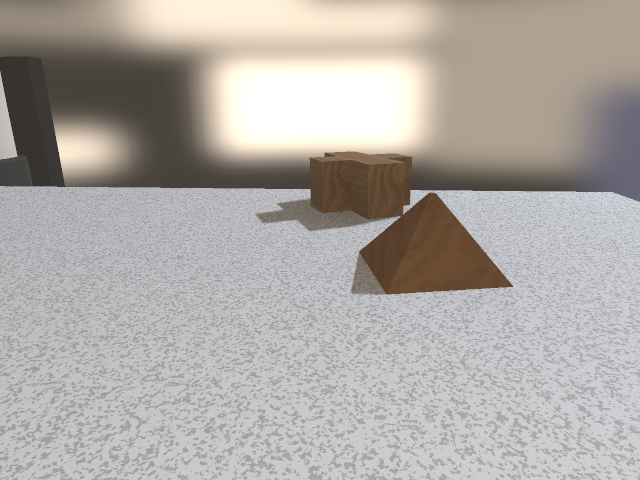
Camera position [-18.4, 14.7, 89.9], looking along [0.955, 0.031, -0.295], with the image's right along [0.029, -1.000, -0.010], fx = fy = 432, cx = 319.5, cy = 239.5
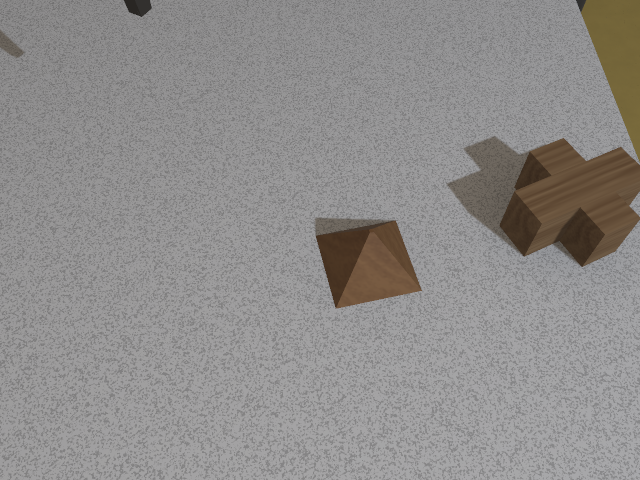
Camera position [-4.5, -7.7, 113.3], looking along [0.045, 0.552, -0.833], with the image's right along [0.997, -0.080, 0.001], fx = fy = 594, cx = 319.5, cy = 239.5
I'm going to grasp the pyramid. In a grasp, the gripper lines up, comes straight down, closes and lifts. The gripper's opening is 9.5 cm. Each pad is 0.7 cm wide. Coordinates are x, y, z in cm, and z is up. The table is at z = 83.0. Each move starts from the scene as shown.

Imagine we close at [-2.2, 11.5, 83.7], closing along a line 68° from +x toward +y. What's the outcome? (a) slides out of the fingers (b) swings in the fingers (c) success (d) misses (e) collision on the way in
a

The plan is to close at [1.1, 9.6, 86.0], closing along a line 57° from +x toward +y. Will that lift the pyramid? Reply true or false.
false

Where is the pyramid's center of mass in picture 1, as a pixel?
[428, 248]
